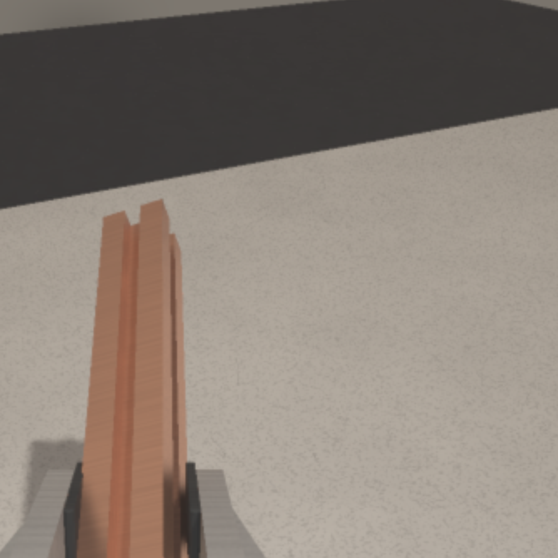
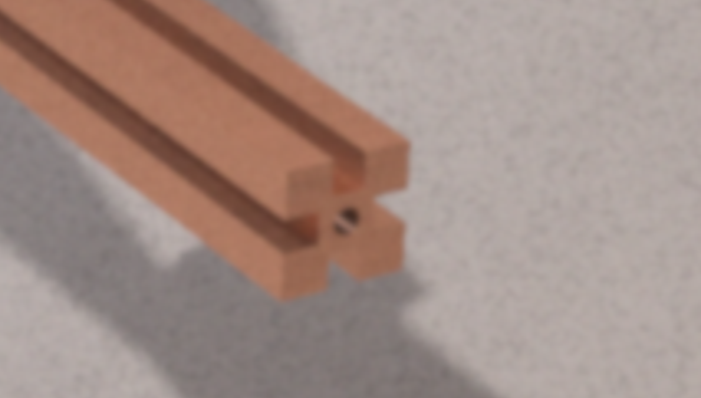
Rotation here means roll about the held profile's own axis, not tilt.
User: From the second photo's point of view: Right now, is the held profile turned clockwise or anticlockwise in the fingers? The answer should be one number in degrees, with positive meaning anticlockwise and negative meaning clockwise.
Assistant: -18.5

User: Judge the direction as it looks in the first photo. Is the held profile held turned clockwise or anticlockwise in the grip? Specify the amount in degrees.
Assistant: anticlockwise, 18.5°
